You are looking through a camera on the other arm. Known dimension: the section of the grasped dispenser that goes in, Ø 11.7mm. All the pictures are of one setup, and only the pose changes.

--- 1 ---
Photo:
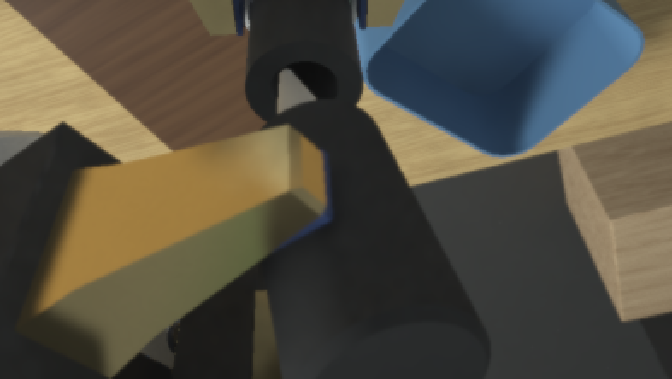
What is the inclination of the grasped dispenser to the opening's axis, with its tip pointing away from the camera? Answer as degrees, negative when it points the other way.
8
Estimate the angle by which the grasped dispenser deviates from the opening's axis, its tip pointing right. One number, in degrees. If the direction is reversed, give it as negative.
-11
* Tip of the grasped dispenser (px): (286, 74)
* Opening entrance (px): (304, 88)
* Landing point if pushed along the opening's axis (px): (286, 73)

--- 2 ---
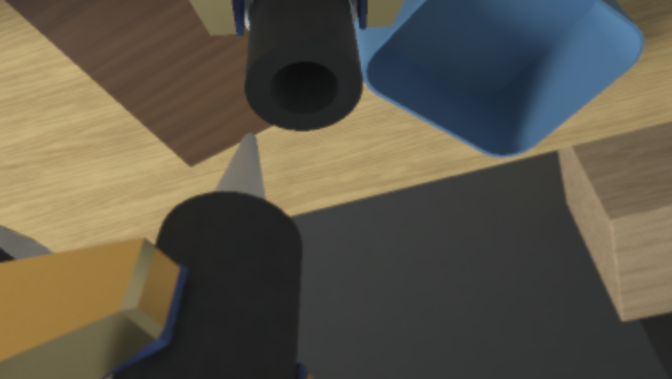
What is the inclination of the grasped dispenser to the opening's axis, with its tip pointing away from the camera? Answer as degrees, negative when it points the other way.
6
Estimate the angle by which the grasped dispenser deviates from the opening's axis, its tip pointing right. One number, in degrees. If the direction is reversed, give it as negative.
4
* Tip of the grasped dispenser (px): (250, 138)
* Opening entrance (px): (304, 88)
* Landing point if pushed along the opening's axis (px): (251, 111)

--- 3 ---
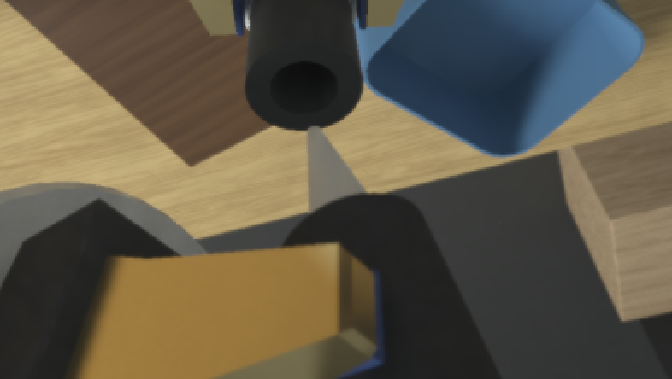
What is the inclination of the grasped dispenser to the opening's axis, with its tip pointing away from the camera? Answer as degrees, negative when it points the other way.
2
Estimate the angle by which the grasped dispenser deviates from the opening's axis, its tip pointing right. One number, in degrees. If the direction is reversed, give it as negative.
-11
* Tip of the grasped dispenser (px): (313, 131)
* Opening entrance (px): (304, 88)
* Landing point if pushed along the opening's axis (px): (310, 83)

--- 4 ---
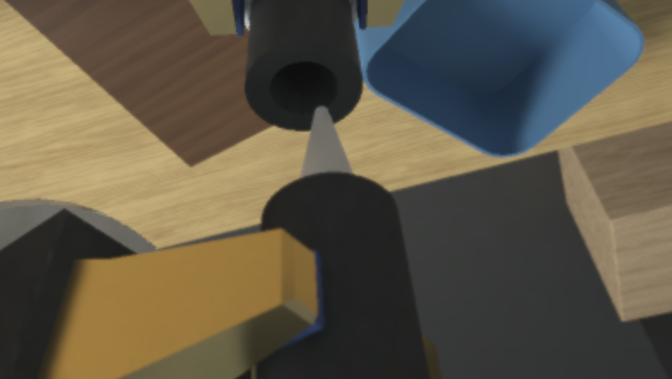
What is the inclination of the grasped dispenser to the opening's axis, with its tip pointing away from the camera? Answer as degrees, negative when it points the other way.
0
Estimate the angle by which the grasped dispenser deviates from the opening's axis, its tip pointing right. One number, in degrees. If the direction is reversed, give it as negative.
0
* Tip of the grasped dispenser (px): (321, 111)
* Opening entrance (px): (304, 88)
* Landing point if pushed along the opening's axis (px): (320, 102)

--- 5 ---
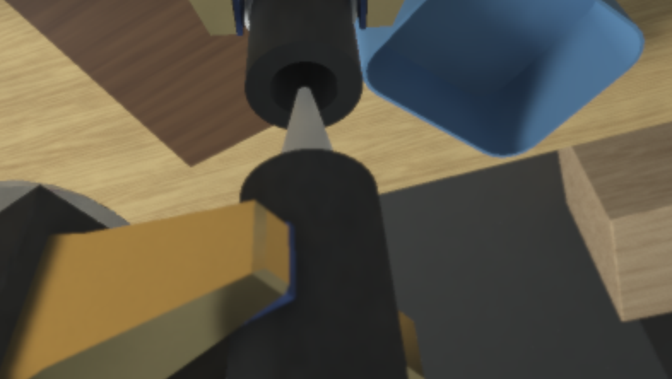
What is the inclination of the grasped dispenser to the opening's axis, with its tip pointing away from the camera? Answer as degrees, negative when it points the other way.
0
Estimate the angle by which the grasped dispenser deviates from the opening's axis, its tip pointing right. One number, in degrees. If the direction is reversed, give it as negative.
0
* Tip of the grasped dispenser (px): (304, 92)
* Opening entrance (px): (304, 88)
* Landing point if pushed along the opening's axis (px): (304, 88)

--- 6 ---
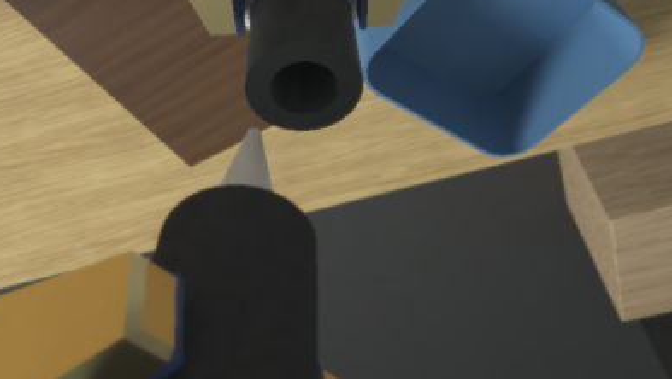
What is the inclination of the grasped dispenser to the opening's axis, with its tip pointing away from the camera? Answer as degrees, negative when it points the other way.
7
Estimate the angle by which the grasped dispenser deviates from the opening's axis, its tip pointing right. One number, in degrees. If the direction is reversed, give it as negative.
3
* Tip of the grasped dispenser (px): (254, 133)
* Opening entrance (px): (304, 88)
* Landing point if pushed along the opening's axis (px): (256, 87)
